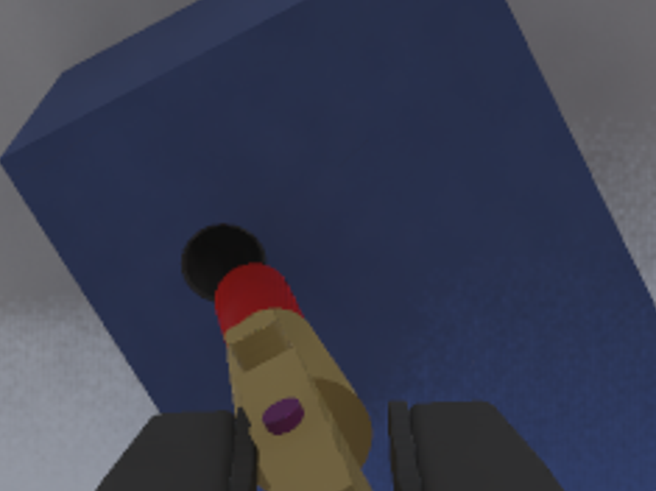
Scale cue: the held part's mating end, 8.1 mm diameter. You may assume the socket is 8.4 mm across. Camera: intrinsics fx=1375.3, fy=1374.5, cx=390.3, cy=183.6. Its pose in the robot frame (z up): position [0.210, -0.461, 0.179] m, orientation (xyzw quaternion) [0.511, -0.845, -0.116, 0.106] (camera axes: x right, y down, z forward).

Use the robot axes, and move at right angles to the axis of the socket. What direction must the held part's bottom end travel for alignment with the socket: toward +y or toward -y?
+y
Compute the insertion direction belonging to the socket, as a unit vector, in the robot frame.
[0.00, 0.00, -1.00]
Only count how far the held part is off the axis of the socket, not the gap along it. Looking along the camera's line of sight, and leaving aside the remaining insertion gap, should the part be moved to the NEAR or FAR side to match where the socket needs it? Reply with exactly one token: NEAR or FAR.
NEAR
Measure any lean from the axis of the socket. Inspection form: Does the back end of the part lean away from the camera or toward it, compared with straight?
The back end leans 4.5° toward the camera.
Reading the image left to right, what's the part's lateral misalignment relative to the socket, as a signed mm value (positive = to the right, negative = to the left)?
+3 mm
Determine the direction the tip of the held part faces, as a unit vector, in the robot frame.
[0.02, 0.17, -0.99]
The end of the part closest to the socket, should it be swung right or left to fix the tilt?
It should be swung right.
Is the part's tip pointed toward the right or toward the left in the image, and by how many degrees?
Toward the left, 8.6°
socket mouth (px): (224, 264)
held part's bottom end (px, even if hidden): (252, 299)
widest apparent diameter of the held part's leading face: 73 px
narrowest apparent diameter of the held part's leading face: 68 px
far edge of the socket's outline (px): (219, 299)
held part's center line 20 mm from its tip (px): (279, 369)
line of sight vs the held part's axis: 20.3 deg
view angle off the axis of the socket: 21.3 deg
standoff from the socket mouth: 3 mm
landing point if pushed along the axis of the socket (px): (253, 287)
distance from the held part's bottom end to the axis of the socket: 4 mm
